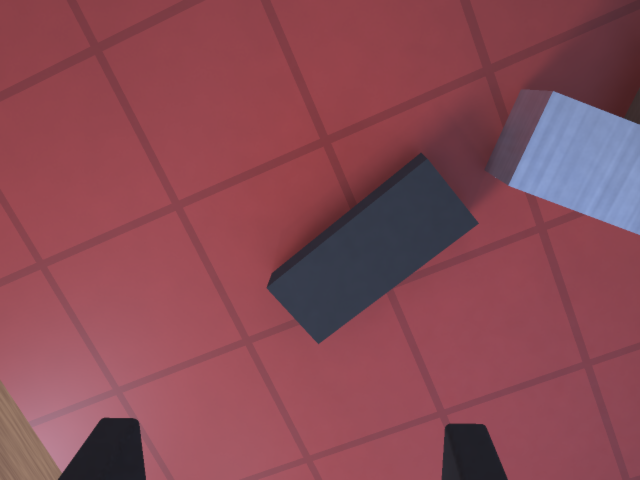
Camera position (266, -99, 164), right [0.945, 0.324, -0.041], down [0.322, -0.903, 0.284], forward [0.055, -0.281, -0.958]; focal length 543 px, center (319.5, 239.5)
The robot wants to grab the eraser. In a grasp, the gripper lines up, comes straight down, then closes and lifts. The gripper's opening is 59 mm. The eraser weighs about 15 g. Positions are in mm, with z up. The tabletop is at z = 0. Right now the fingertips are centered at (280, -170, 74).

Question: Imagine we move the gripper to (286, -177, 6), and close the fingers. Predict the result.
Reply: It slips out as the fingers close.
